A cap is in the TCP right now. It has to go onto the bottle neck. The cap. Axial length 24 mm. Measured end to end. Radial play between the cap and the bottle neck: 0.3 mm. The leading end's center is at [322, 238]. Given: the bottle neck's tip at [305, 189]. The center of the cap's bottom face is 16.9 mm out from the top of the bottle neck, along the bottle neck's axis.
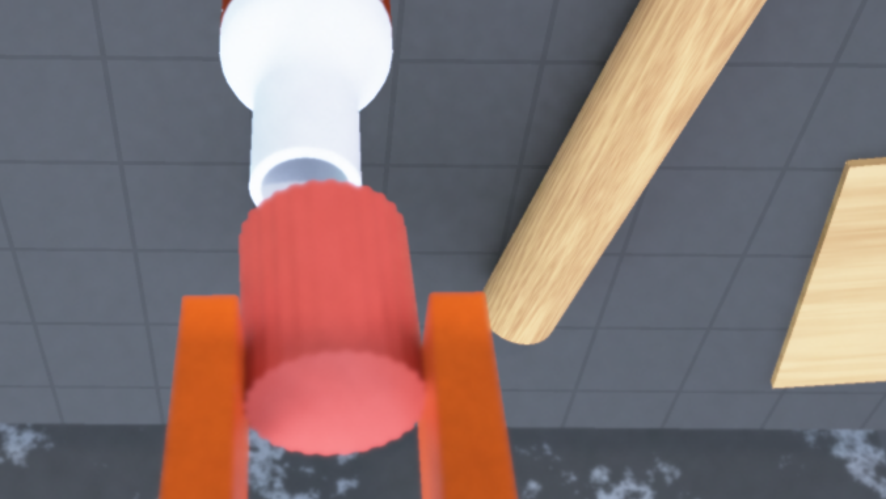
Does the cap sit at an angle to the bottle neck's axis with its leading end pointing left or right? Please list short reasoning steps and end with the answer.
Leading end at [322, 238]
20 mm back along its center line: [333, 377]
If it were straight, that would be at [323, 379]
The difference has a component of 10.0 px right
At about 9.32 px/mm, that's 10.0 / 9.32 = 1.1 mm
Its rear end leans asin(1.1 / 20) = 3° that way, so its leading end points left
So: left

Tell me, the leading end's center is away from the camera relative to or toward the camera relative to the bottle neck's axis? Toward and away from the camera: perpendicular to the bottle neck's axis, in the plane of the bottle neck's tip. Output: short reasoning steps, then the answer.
Leading end at [322, 238], bottle neck at [305, 189]
Gap along the axis ≈ 16.9 mm
Pushed straight on, it lands at [321, 137]
Its miss has a component of 52.1 px toward the camera
Scale that way ≈ 5.56 px/mm
Offset = 52.1 / 5.56 = 9.4 mm
So: toward

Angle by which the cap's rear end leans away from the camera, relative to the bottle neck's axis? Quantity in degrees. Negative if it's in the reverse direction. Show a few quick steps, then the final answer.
Leading end at [322, 238]
20 mm back along its center line: [333, 377]
If it were straight, that would be at [323, 379]
The difference has a component of 1.4 px toward the camera
At about 5.3 px/mm, that's 1.4 / 5.3 = 0.3 mm
Its rear end leans asin(0.3 / 20) = 1° that way, so its leading end points away from the camera
So: -1

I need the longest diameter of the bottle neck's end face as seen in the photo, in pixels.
111 px

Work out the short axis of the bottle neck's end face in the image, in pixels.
77 px

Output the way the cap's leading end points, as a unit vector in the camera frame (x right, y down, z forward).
[-0.05, -0.80, 0.59]

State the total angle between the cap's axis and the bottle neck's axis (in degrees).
3 deg
